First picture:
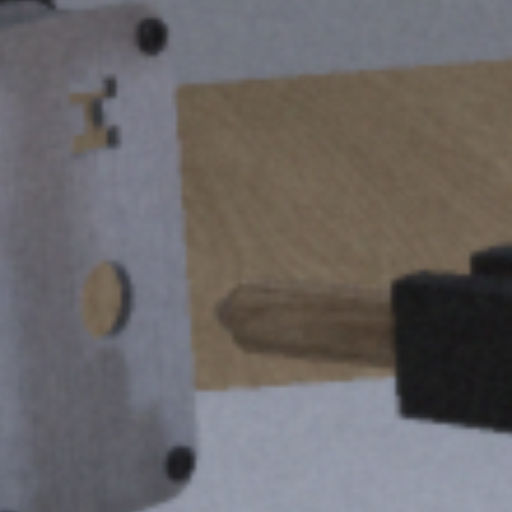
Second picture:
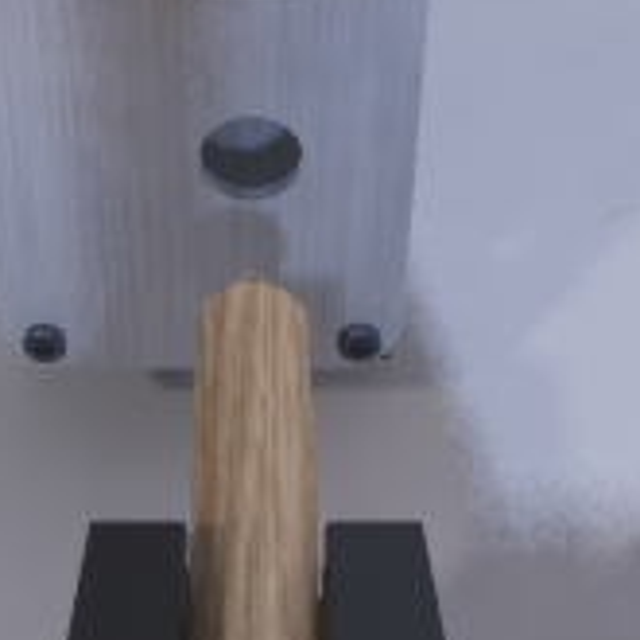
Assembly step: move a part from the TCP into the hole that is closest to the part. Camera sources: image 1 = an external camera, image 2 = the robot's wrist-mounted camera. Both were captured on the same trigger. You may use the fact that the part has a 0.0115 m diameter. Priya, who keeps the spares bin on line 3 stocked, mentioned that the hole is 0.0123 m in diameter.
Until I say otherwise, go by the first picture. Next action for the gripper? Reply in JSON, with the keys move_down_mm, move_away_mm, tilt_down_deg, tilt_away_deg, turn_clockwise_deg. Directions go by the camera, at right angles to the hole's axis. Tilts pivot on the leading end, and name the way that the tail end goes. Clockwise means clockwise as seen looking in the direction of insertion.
{"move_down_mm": 0.1, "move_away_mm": 0.0, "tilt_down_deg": 0, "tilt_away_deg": 0, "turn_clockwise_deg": 0}
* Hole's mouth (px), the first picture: [107, 300]
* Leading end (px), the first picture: [217, 311]
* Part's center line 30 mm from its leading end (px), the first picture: [383, 327]
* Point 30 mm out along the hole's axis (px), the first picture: [263, 316]
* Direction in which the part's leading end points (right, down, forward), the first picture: [-0.80, -0.05, 0.60]
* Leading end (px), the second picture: [251, 280]
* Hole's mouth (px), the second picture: [251, 159]
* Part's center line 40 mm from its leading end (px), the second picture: [255, 582]
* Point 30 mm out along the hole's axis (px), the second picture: [251, 336]
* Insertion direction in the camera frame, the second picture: [0.00, -0.67, 0.74]
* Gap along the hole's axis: 21 mm
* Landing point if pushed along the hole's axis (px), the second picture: [251, 158]
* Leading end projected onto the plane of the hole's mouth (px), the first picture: [107, 300]
